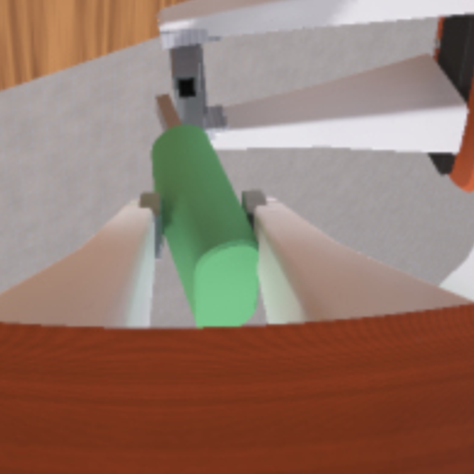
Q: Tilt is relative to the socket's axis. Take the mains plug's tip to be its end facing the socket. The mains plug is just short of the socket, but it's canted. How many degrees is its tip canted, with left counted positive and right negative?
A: +15°
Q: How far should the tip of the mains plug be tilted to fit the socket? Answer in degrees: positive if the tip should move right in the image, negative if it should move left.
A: +15°
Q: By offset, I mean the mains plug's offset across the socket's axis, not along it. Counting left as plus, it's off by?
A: 8 mm
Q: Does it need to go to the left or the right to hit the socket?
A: right
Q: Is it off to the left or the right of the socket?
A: left
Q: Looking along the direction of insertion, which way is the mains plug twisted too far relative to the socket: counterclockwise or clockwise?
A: clockwise
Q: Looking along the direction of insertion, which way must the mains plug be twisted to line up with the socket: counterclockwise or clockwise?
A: counterclockwise
